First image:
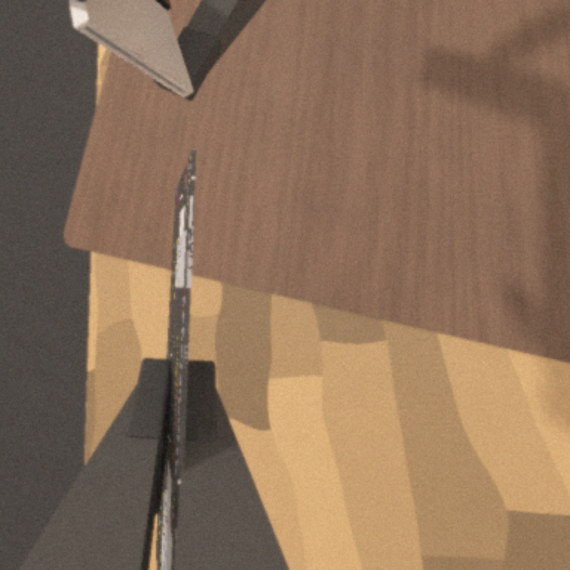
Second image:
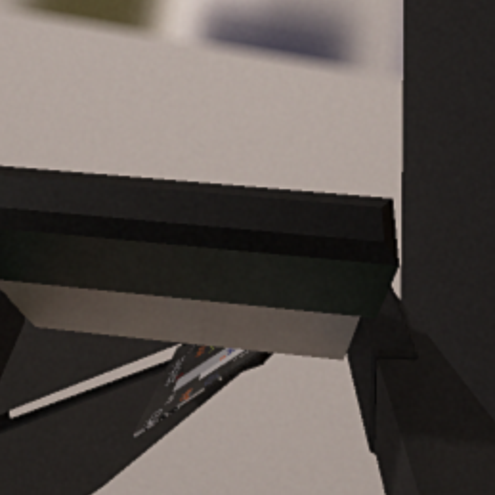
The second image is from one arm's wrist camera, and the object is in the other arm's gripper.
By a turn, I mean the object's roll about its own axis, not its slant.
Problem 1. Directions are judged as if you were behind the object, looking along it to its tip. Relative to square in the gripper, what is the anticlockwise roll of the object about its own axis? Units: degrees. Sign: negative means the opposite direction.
-6.9

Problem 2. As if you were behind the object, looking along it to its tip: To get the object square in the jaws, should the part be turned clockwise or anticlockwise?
anticlockwise
